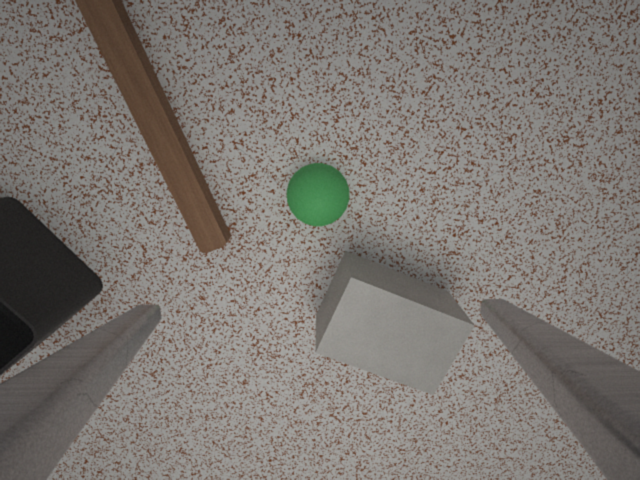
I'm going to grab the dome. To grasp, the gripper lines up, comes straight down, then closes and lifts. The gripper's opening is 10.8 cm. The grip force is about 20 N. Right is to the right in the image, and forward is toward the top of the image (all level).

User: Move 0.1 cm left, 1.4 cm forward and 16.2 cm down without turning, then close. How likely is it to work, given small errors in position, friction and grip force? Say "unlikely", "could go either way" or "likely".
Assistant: unlikely

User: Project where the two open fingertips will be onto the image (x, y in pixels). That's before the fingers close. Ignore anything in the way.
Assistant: [243, 190] and [392, 187]

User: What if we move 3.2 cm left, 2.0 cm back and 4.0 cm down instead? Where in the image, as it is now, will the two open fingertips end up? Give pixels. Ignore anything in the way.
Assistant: [128, 311] and [369, 307]

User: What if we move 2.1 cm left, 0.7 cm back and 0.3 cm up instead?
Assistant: [95, 335] and [418, 330]
